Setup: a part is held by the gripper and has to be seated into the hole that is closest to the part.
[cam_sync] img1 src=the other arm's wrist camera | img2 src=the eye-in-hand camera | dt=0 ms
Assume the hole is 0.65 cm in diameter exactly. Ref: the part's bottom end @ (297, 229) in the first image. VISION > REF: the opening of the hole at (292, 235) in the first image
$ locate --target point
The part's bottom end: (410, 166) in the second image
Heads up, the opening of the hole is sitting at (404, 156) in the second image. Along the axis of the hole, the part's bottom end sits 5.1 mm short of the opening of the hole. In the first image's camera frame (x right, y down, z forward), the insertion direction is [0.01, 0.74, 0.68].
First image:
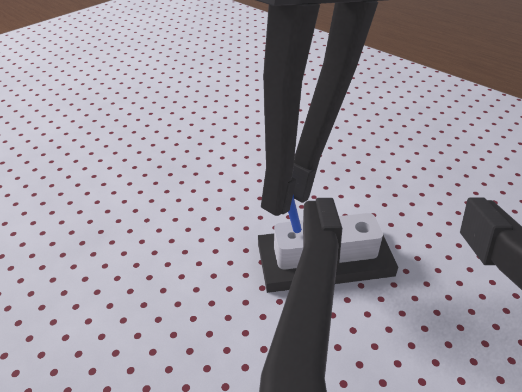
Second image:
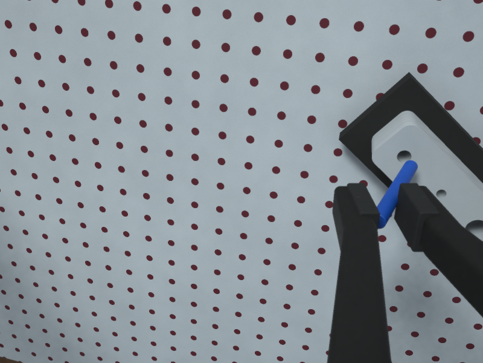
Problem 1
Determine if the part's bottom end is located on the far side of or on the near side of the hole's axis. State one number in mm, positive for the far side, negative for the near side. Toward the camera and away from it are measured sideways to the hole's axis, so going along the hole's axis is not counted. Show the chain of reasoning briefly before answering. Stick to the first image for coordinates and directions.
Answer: The first image: leading end at (297, 229), hole at (292, 235)
The second image: leading end at (410, 166), hole at (404, 156)
Let g be the gap along the axis, d the offset away from the first image's camera, and s the offset to the right in the first image
s ≈ 3.6 mm
In the first image it looks 4.3 mm out along the axis: 0.68 g + 0.74 d - 0.01 s = 4.3
In the second image it looks 2.2 mm across the axis (right is positive): 0.95 d + 0.31 s = 2.2
Solving: g = 5.1 mm, d = 1.1 mm
Answer: 1.1
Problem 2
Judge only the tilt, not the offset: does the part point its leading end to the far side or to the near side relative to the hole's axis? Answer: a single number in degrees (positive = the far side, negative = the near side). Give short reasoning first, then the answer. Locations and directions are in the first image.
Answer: Leading end at (297, 229)
30 mm back along its center line: (291, 206)
If it were straight, that would be at (299, 198)
The difference has a component of 6.9 px to the near side
At about 1.04 px/mm, that's 6.9 / 1.04 = 6.6 mm
Its tail end leans asin(6.6 / 30) = 13° that way, so its leading end points to the far side
Answer: 13
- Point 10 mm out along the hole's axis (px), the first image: (292, 225)
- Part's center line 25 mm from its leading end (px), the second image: (398, 187)
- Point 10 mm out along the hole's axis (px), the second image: (405, 165)
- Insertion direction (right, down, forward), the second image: [0.25, -0.43, 0.87]
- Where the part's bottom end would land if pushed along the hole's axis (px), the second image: (410, 161)
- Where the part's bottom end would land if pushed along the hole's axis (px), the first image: (297, 234)
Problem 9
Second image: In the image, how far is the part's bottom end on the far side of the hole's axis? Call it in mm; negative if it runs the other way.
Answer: 3.1
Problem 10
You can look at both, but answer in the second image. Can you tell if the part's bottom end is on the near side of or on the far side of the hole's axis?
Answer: Far side
